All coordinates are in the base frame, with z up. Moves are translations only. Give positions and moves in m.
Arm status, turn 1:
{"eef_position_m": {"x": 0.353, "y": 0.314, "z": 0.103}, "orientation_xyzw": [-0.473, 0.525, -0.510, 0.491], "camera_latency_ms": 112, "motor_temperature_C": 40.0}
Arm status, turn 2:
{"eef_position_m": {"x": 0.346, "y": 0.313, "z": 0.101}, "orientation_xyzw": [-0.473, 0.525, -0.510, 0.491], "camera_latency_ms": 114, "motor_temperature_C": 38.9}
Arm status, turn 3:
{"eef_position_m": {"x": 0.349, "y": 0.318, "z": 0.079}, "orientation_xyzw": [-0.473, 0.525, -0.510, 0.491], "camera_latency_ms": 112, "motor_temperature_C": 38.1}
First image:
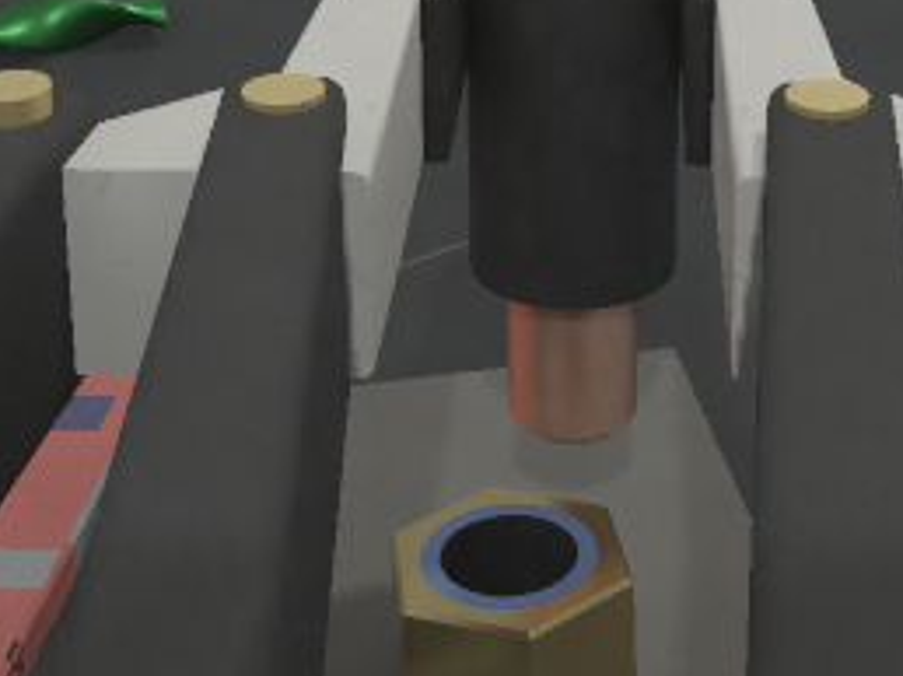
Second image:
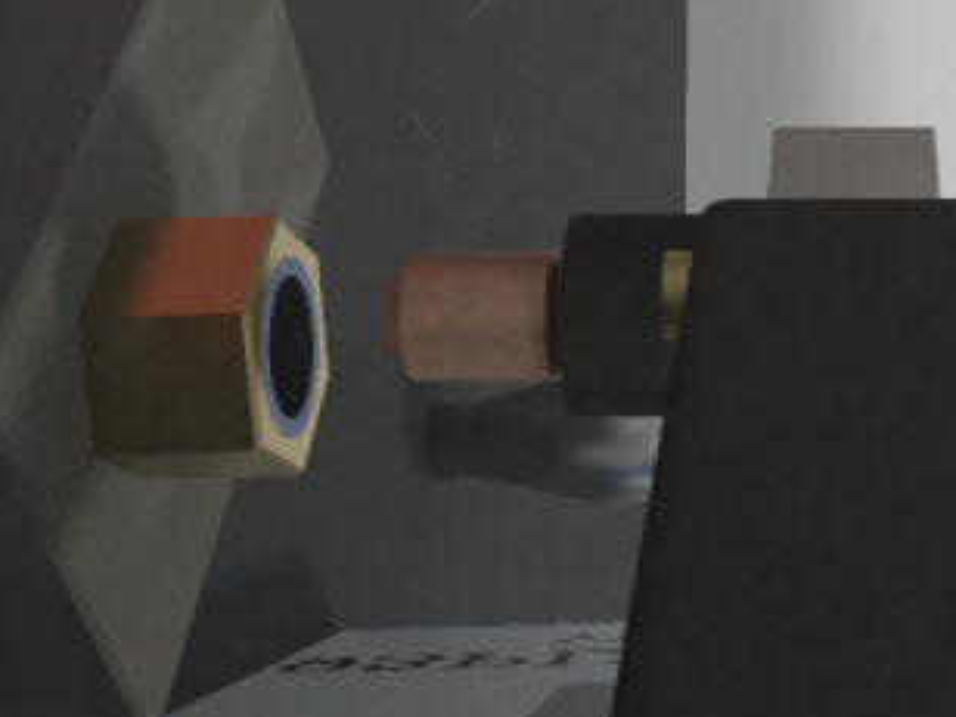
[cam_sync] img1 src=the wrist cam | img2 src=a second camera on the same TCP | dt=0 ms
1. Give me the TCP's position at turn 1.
{"x": 0.353, "y": 0.314, "z": 0.103}
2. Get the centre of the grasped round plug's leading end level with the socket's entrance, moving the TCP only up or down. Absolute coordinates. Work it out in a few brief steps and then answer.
Now at {"x": 0.349, "y": 0.318, "z": 0.079}
Move by {"x": 0.000, "y": 0.000, "z": -0.005}
x: 0.349 + 0.000 = 0.349
y: 0.318 + 0.000 = 0.318
z: 0.079 - 0.005 = 0.074
Final answer: {"x": 0.349, "y": 0.318, "z": 0.074}
